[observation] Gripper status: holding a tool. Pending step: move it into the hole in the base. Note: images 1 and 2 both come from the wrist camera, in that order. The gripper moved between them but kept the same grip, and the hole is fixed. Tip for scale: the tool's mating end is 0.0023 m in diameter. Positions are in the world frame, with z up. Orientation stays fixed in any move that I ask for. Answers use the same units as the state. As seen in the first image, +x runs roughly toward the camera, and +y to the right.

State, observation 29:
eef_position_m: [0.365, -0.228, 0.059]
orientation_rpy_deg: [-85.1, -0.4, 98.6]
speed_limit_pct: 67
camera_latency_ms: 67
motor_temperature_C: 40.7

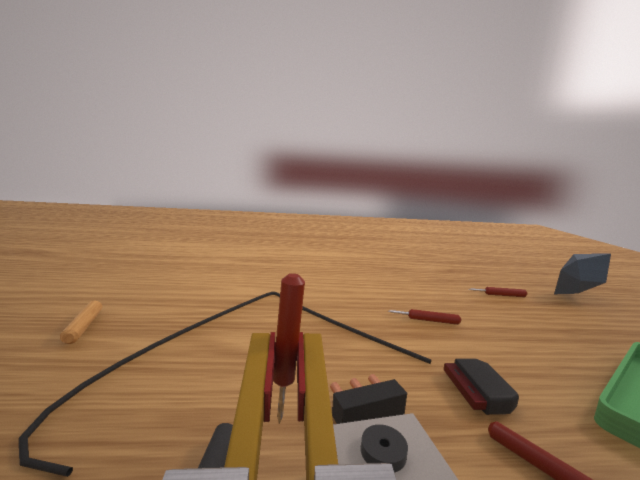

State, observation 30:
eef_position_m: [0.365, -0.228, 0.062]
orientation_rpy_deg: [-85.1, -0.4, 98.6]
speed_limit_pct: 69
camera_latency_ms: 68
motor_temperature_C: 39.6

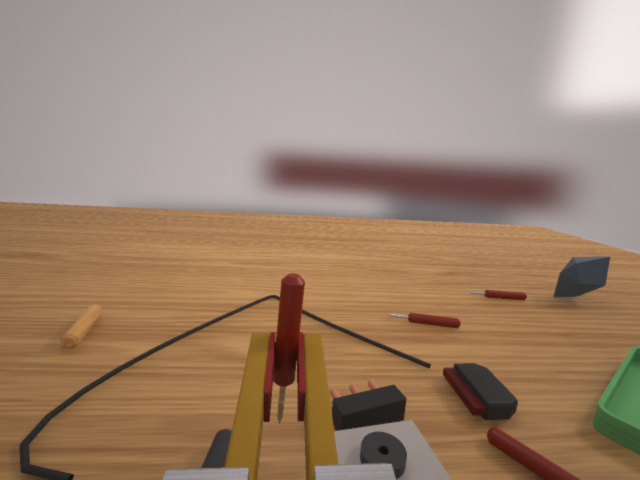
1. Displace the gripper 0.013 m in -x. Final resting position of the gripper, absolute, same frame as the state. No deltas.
[0.352, -0.228, 0.062]
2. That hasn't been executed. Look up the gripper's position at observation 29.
[0.365, -0.228, 0.059]
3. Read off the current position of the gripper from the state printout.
[0.365, -0.228, 0.062]
